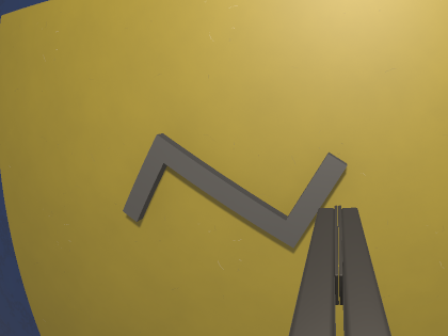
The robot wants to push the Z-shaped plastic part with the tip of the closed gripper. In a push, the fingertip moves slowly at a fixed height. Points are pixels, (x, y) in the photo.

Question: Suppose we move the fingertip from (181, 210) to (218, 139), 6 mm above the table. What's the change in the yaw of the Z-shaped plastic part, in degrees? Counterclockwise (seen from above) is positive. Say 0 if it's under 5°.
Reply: -29

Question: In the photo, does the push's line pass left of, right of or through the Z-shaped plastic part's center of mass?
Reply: Left of it

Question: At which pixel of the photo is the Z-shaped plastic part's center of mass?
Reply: (224, 190)

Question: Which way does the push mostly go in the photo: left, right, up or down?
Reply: up
